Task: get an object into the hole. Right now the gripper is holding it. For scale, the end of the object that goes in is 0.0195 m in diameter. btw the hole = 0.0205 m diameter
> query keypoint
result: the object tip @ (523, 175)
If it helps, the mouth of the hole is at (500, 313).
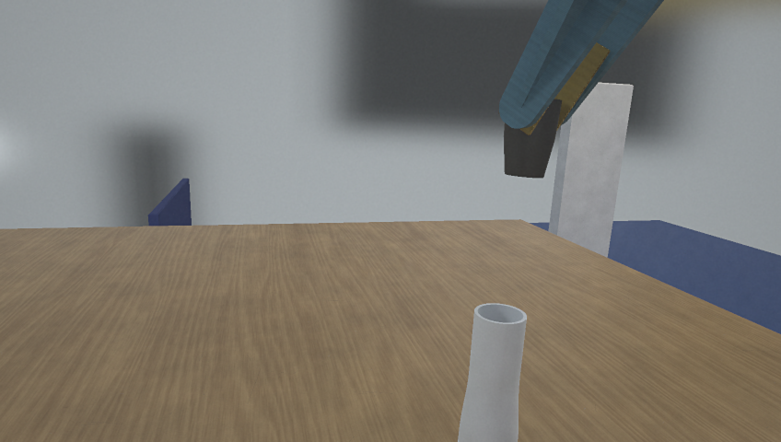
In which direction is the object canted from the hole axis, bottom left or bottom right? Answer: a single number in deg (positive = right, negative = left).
-1
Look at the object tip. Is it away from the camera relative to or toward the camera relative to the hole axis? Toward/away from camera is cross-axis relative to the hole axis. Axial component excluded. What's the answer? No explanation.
toward
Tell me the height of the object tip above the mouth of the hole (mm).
64.5
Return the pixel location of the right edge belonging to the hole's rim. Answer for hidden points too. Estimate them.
(523, 316)
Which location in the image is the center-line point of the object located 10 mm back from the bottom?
(527, 150)
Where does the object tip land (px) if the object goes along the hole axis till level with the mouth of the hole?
(507, 326)
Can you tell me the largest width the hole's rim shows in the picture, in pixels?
46
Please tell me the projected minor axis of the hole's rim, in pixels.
17
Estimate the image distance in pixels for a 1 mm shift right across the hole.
2.3
